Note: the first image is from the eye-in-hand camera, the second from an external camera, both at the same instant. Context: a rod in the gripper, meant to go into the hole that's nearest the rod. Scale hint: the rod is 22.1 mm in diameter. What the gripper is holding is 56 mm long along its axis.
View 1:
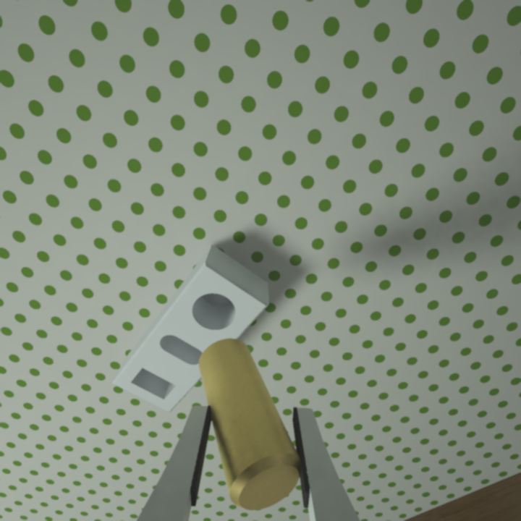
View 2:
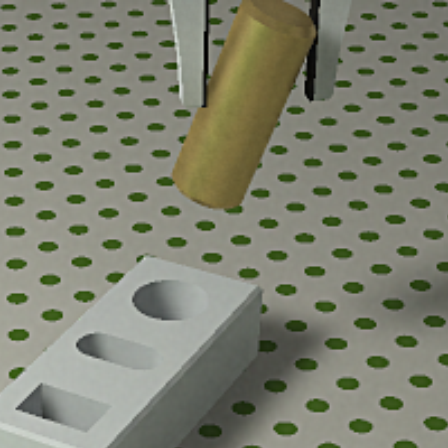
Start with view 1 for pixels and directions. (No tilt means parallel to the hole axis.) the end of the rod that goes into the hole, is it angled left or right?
left

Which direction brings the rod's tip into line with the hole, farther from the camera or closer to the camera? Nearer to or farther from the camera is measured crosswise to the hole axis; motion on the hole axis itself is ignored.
Farther

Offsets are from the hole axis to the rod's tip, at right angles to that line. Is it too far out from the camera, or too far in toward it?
Too far in toward the camera, 2 mm.
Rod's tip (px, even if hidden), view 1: [223, 356]
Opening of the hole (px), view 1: [213, 312]
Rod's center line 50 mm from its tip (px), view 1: [263, 468]
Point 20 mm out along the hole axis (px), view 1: [208, 335]
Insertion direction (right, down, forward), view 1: [0.00, -0.41, 0.91]
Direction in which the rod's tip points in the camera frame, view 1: [-0.33, -0.40, 0.85]
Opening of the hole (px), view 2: [170, 299]
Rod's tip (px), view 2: [204, 192]
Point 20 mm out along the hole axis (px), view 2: [172, 241]
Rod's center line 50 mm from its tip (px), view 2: [273, 30]
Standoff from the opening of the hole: 35 mm
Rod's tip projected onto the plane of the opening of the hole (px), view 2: [199, 297]
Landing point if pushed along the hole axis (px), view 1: [230, 311]
